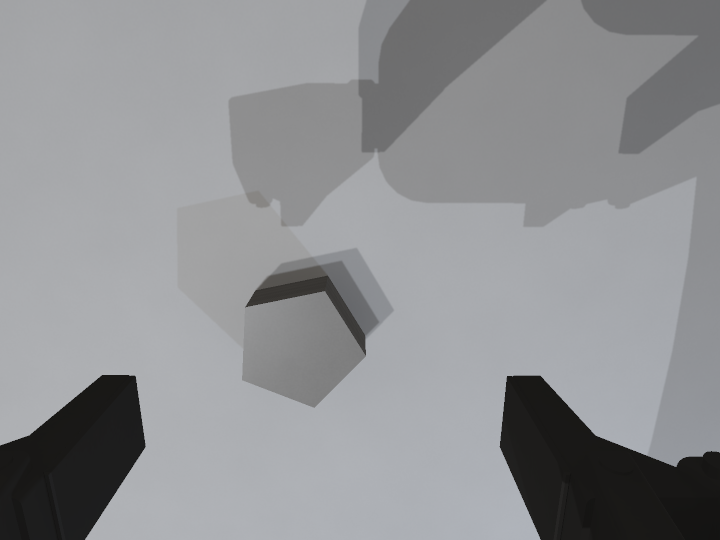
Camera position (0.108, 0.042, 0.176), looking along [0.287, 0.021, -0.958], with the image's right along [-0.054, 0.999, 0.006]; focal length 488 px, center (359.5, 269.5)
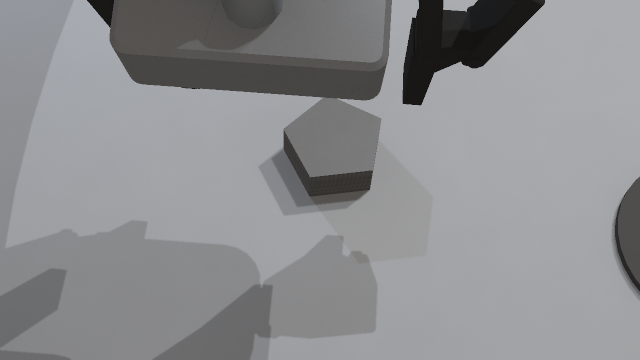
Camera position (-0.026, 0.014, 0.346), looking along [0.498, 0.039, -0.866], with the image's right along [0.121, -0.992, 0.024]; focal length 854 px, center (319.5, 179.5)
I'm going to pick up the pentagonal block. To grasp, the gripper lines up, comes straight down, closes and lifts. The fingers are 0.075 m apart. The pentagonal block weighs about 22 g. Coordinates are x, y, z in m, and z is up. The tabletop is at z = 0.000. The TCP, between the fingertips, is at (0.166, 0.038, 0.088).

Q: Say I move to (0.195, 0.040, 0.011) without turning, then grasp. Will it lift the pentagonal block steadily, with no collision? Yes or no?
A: Yes
